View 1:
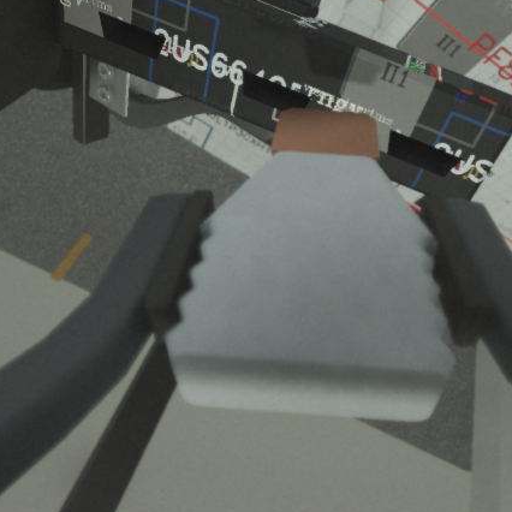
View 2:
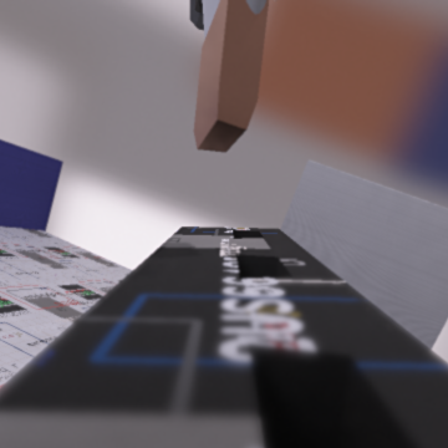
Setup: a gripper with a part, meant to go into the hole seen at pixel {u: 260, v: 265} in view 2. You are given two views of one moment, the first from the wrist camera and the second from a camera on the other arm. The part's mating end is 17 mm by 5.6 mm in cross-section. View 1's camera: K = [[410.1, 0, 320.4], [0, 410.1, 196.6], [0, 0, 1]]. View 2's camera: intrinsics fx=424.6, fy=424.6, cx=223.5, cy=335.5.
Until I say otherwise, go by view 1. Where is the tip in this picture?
[327, 120]
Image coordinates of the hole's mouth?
[273, 95]
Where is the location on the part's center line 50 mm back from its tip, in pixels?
[308, 376]
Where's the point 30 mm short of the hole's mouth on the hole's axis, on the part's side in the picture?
[213, 142]
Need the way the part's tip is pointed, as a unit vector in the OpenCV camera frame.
[0.05, -0.62, 0.78]
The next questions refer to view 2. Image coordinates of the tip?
[221, 139]
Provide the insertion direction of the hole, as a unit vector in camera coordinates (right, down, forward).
[-0.02, 0.94, 0.33]
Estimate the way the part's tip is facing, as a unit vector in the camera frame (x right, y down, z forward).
[-0.11, 0.99, 0.11]
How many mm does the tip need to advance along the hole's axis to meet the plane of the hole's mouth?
15 mm
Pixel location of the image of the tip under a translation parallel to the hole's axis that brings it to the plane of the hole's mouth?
[219, 247]
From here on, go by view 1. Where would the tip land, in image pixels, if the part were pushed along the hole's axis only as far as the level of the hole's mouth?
[343, 98]
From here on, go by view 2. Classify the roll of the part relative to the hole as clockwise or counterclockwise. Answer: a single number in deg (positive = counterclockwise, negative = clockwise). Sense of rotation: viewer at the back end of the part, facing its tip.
+14
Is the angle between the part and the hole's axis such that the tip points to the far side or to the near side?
Near side
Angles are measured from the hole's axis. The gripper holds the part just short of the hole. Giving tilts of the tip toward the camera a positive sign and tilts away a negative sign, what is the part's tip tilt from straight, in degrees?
+13°
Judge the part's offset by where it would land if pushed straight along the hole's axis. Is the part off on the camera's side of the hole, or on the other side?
the other side
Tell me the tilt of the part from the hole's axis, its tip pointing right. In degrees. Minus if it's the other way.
-5
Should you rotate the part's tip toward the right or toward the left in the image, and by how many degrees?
Toward the right, 5°
